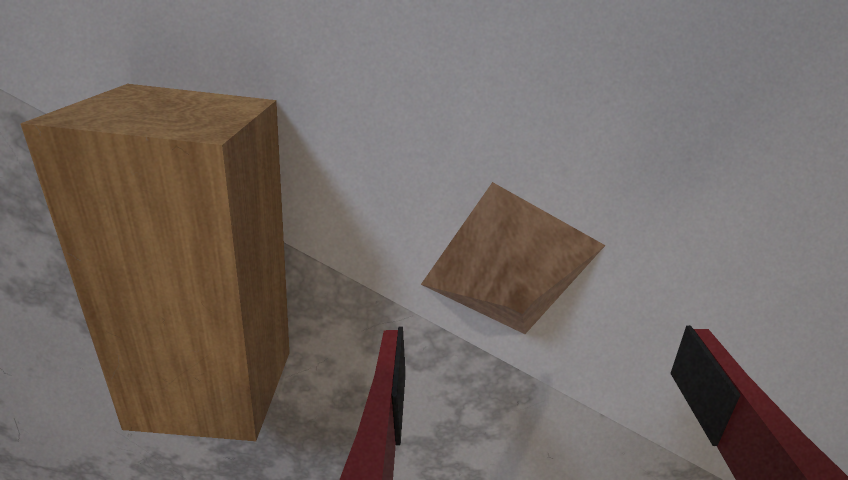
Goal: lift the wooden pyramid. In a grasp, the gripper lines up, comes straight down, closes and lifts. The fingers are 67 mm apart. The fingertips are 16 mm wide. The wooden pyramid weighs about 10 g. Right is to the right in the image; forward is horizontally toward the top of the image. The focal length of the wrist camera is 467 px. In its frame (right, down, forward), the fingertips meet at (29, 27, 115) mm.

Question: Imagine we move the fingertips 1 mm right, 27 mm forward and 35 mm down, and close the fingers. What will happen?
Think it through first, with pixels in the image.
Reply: Open fingertips: (412, 194) and (650, 191)
Their height above the table: 14 mm
Way in: clear.
Between the pads: nothing. They close 10 mm short of it.
Answer: The fingers miss it, and close on air.

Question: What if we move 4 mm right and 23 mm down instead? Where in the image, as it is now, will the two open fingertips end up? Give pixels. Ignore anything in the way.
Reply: (422, 294) and (655, 292)

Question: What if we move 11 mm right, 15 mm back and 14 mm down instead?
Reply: (446, 357) and (680, 356)
